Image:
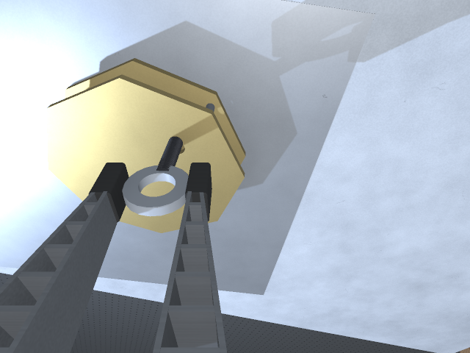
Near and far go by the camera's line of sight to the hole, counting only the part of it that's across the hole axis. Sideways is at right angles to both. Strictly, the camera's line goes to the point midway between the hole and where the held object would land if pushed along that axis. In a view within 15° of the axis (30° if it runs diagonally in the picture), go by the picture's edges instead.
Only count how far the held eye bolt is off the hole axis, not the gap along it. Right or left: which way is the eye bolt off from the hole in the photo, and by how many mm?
Left, 1.7 mm

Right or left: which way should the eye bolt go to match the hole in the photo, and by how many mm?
Right, 1.7 mm

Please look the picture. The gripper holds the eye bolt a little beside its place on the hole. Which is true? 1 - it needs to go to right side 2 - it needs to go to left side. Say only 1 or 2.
1

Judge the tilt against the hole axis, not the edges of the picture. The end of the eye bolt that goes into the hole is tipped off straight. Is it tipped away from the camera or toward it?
away

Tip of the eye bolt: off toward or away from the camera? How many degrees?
Away, 4°

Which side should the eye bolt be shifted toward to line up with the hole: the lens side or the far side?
the far side
